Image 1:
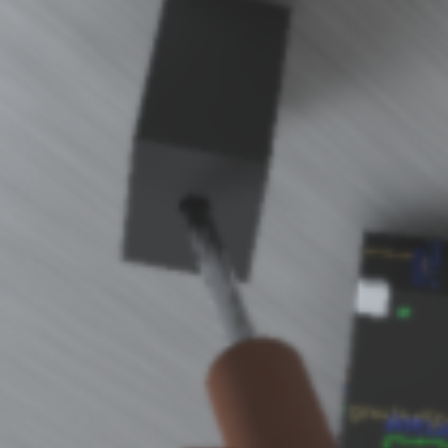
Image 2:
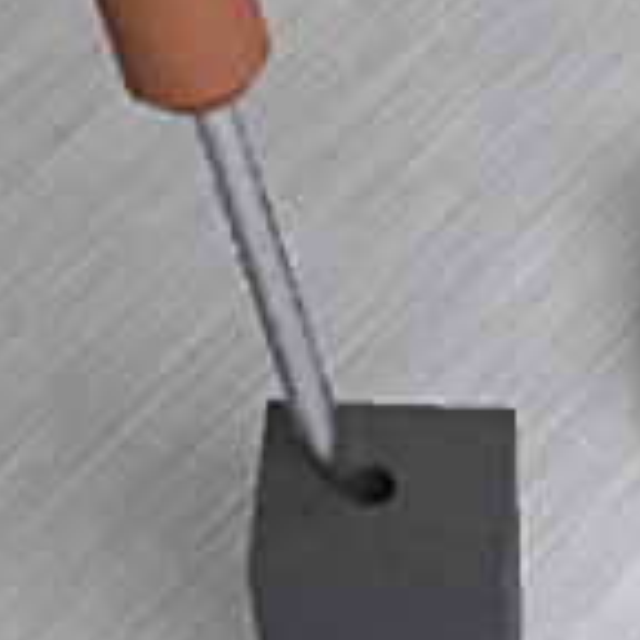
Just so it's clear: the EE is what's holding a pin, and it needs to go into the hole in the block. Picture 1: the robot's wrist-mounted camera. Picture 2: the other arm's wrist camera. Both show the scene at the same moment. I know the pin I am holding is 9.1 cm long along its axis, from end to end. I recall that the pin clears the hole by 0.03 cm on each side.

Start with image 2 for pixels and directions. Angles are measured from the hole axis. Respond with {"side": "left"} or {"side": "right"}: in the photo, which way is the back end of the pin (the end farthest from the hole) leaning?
{"side": "left"}

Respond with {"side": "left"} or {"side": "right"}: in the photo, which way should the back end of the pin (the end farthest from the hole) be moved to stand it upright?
{"side": "right"}

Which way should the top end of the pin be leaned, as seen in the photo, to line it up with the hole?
Right

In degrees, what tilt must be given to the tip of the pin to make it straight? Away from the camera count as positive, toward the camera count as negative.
+17.8°

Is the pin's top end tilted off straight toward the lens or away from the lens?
Away from the lens, 17.8 degrees.

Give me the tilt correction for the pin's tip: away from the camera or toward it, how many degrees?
Away from the camera, 17.8°

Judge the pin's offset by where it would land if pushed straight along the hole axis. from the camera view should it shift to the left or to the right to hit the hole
to the right

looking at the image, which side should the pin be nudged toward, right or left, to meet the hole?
right

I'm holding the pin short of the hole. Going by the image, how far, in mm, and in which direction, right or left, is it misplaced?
2.1 mm, left
